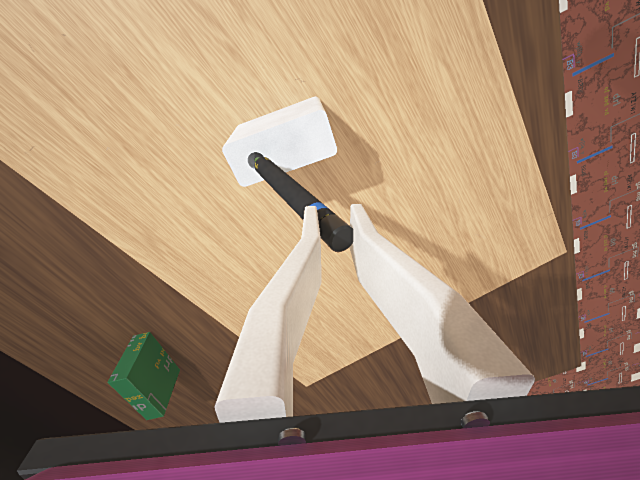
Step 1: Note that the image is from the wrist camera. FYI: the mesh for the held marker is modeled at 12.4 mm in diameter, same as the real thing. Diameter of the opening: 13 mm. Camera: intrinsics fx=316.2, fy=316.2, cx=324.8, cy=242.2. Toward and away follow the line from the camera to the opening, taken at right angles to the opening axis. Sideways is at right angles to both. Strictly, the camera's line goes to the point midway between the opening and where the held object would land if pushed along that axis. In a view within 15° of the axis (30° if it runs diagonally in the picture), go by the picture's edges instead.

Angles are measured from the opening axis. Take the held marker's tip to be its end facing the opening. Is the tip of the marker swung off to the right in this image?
No.
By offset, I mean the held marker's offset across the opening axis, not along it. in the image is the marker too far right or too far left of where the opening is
too far left
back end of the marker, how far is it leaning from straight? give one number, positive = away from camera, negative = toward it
-10°
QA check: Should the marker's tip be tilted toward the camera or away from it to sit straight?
The tip should be tilted 10° toward the camera.
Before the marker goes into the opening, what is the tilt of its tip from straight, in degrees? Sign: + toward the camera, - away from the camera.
-10°
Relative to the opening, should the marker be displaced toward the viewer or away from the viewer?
Away from the viewer
